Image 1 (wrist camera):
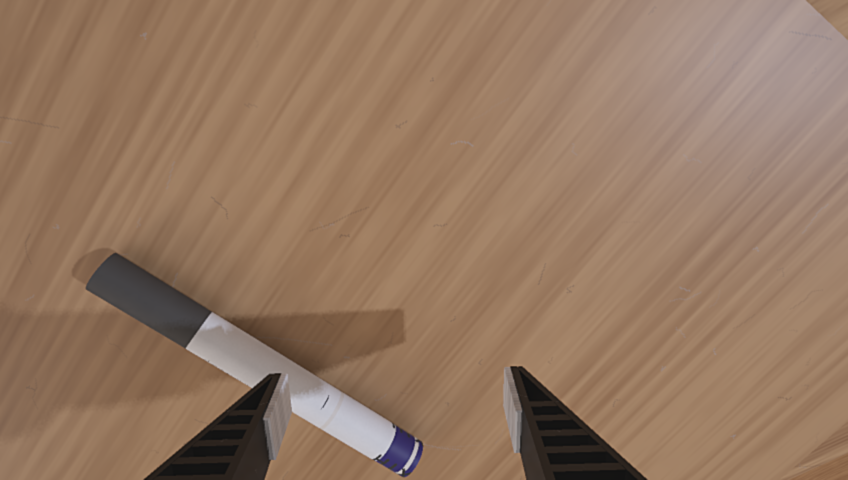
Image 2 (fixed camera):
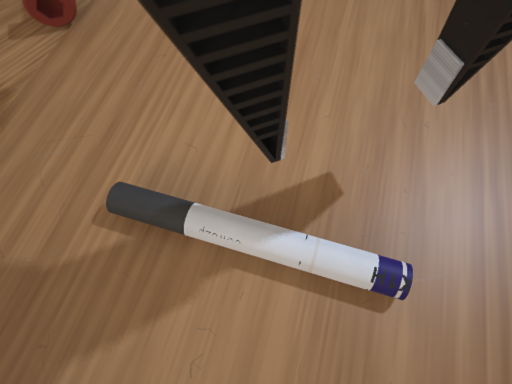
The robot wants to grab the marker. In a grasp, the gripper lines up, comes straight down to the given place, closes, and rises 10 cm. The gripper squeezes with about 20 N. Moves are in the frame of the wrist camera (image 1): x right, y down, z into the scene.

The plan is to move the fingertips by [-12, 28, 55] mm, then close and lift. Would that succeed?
Yes
